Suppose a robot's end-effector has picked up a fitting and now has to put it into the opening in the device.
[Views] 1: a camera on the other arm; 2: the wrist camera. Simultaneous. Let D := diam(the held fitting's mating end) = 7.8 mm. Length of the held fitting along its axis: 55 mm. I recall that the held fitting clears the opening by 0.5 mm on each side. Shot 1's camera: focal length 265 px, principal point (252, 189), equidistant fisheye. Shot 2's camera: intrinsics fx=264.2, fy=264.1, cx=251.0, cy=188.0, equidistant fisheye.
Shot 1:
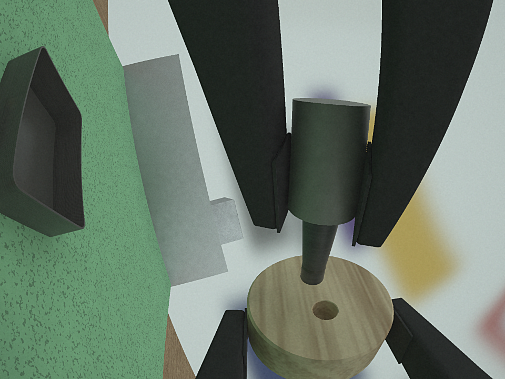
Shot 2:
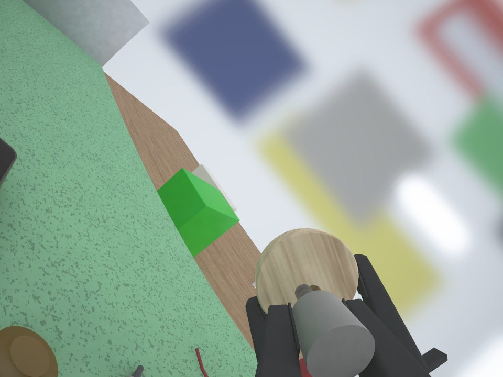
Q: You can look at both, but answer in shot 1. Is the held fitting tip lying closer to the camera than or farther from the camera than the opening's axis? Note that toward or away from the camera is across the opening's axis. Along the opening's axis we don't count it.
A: Farther
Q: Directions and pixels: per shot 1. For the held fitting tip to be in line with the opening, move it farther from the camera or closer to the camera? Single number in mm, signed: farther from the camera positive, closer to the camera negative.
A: -4.8
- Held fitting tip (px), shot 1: (311, 277)
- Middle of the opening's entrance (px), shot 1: (325, 309)
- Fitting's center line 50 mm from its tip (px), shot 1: (330, 121)
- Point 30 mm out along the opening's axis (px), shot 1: (342, 235)
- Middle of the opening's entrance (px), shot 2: (312, 293)
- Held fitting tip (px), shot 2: (303, 291)
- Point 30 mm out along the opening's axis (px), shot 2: (329, 318)
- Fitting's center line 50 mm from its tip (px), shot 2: (336, 347)
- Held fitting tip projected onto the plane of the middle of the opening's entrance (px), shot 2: (299, 285)
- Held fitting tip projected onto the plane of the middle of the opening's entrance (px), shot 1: (308, 296)
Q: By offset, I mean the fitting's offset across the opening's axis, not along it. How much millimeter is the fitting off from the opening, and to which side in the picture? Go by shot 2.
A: 6.9 mm to the left
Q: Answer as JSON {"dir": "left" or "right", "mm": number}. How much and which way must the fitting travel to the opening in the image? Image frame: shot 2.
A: {"dir": "right", "mm": 6.9}
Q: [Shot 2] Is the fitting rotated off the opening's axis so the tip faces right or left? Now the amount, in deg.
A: 0°
